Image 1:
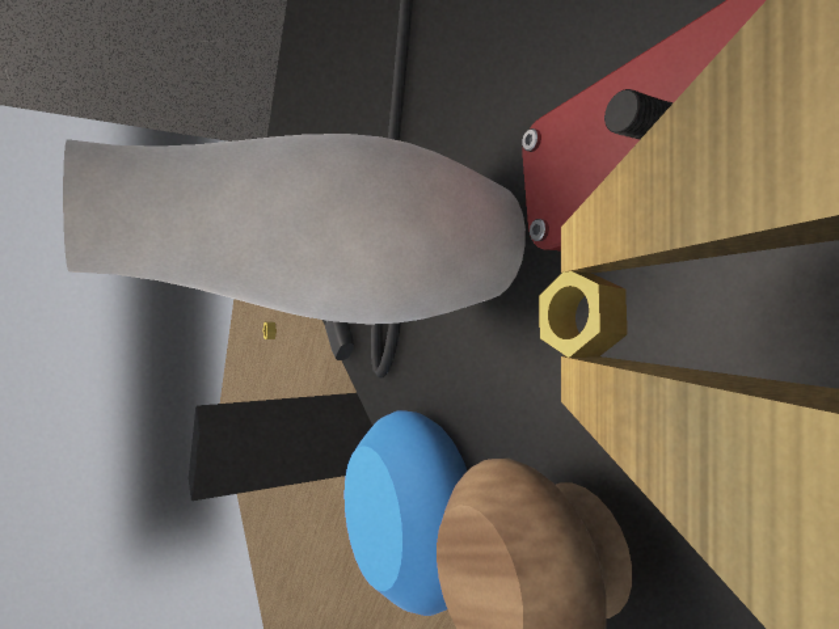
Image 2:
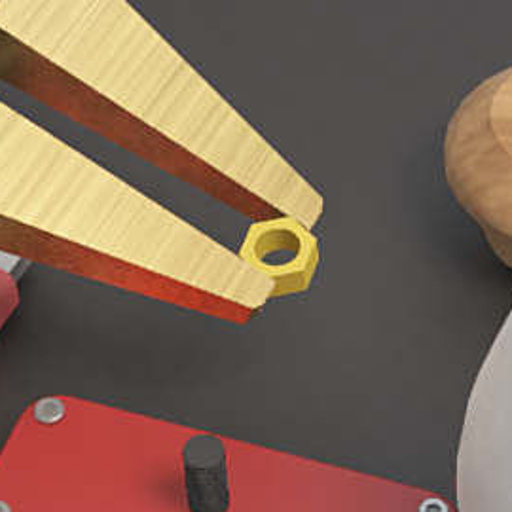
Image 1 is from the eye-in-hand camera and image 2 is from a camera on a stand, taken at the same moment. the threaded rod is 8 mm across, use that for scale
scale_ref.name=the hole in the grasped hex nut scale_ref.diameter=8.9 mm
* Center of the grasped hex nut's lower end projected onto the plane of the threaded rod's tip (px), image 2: (282,298)

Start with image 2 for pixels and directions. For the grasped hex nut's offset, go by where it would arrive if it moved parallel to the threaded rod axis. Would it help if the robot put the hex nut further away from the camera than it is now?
No

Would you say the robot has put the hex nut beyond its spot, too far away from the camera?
Yes
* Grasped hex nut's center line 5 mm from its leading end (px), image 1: (575,313)
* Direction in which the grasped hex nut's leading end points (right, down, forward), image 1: [0.85, 0.09, 0.52]

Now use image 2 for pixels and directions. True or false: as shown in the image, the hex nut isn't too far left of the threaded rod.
True
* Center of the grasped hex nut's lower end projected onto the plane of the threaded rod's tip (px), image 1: (632,316)
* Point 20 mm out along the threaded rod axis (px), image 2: (196,385)
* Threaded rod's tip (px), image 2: (203,450)
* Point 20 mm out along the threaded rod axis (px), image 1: (539,87)
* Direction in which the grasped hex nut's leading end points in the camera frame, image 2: [0.01, 0.59, 0.81]
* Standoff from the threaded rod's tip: 9.5 mm
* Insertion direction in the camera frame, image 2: [-0.04, 0.65, 0.76]
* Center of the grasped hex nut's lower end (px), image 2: (280,267)
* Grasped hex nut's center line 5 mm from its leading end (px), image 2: (278,252)
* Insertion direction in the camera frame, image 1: [0.87, 0.00, 0.50]
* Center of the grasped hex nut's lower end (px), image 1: (595,316)

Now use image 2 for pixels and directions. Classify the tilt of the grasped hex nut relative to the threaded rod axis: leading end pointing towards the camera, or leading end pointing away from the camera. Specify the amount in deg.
Away, 4 degrees

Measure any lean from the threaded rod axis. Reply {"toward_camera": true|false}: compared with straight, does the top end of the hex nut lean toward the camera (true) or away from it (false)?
{"toward_camera": true}
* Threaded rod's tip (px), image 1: (620,111)

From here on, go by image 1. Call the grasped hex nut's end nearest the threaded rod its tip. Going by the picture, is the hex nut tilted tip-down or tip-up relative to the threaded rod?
tip-down

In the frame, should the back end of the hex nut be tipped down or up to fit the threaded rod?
down
